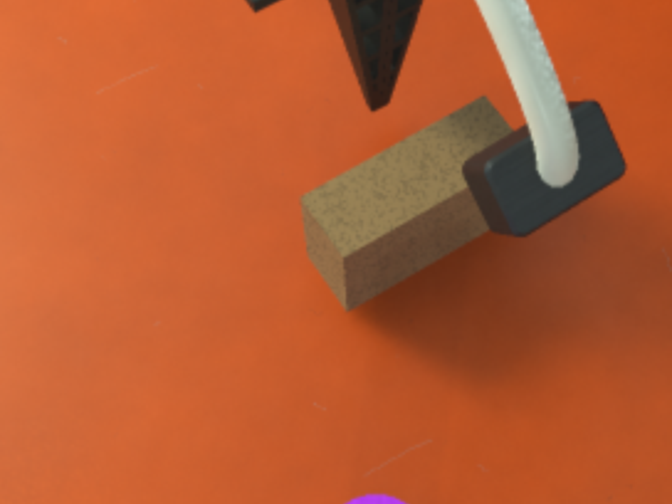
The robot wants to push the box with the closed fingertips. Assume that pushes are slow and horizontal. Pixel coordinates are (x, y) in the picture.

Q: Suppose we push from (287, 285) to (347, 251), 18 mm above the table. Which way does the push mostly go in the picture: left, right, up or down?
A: right

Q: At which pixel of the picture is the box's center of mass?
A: (414, 205)

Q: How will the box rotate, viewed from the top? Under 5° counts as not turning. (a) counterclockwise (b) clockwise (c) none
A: c
